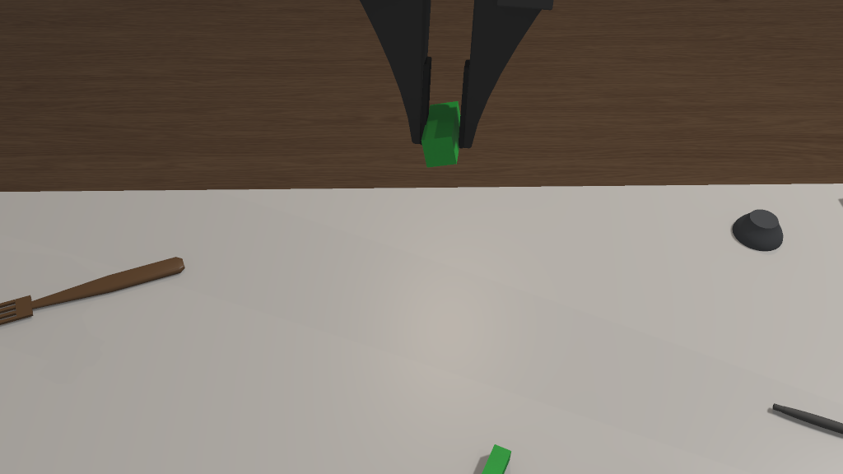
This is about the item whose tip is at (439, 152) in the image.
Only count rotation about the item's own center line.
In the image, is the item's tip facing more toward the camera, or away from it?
toward

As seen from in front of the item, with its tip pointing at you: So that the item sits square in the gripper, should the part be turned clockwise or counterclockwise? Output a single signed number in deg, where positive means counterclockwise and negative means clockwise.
-13.3

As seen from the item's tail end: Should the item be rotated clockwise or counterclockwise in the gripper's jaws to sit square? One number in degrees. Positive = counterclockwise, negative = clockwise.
13.3

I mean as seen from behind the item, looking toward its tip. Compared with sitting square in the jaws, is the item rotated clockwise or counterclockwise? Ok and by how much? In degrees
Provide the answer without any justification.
13.3° clockwise

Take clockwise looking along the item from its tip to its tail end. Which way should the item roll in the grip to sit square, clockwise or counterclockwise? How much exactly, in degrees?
13.3° clockwise
